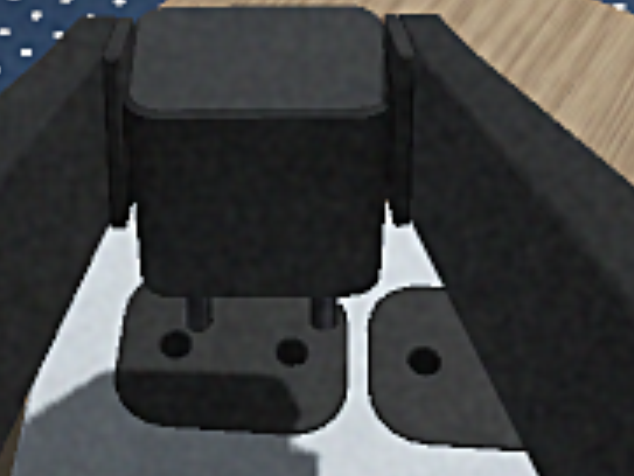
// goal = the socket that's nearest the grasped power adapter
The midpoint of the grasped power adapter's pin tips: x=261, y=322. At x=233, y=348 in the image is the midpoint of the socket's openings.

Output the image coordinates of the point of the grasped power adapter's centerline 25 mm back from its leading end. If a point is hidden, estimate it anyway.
x=259, y=202
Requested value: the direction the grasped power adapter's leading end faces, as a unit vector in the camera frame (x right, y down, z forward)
[0.01, 0.79, 0.61]
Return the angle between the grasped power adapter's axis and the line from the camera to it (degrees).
41
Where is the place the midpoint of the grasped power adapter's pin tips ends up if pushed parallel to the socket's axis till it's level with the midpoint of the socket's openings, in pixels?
x=258, y=376
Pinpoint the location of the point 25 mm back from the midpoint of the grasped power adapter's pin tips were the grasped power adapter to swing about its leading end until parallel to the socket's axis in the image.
x=266, y=218
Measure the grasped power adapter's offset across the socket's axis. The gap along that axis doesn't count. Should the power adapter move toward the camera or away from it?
away
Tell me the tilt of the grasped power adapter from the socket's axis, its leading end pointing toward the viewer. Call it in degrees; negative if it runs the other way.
7
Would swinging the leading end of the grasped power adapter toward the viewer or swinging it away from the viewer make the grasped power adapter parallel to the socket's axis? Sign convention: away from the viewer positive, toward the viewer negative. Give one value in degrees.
7
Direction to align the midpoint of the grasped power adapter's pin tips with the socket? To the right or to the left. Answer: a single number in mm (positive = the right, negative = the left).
-4.2
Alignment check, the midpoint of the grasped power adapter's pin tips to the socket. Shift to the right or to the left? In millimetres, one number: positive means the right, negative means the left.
-4.2
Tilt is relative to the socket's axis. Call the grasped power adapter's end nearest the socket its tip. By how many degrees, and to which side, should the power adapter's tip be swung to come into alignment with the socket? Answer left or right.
2 degrees, left
